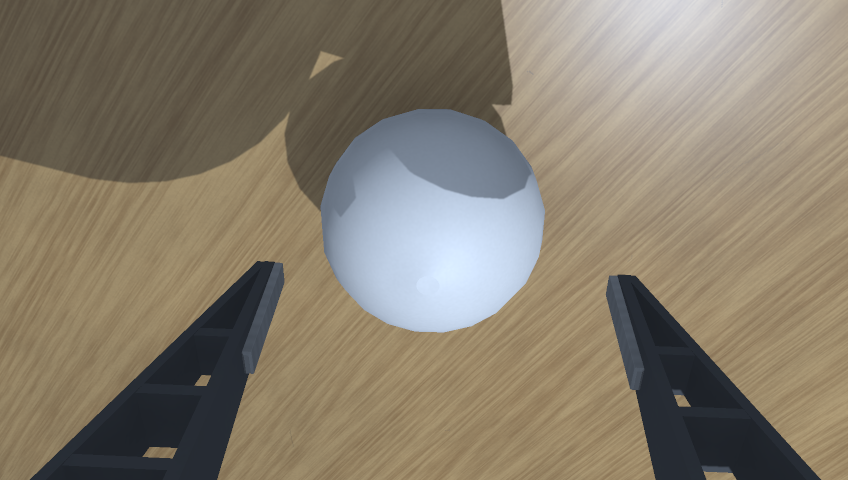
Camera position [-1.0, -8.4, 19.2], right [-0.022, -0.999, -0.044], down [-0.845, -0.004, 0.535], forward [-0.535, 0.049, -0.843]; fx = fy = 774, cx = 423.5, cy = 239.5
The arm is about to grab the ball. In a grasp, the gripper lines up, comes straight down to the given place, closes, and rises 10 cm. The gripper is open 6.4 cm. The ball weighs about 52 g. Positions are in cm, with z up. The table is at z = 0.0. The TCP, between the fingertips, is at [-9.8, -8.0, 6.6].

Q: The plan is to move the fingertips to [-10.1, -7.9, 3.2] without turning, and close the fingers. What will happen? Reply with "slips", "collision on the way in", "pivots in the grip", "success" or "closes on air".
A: success

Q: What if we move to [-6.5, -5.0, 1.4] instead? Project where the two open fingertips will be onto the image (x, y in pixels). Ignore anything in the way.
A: [185, 28] and [457, 36]

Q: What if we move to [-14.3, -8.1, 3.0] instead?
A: [331, 331] and [570, 340]

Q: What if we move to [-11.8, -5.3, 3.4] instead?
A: [211, 263] and [468, 272]

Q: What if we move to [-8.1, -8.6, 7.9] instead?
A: [291, 233] and [664, 246]

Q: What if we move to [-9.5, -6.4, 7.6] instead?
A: [184, 285] and [527, 298]

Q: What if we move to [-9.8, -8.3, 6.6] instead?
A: [299, 272] and [622, 284]

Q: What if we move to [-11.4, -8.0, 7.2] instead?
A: [287, 353] and [603, 366]

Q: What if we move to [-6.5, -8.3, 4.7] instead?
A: [298, 77] and [625, 87]
